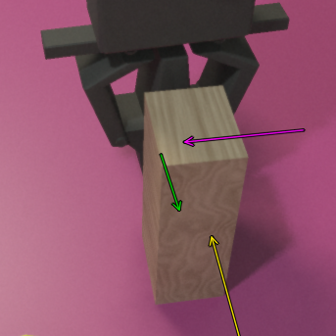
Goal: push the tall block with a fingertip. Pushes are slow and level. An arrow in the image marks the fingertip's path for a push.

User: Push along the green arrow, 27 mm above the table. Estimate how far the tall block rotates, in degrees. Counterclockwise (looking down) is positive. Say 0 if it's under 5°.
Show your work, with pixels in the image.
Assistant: The push goes from (160, 154) to (179, 210).
In the image, it goes mostly down.
The center of mass is at (186, 202). Projected to the push's height, it's at (184, 226).
The push's line passes through the center of mass.
Pushing down, through the center of mass, slides it with almost no turn.
Answer: 0
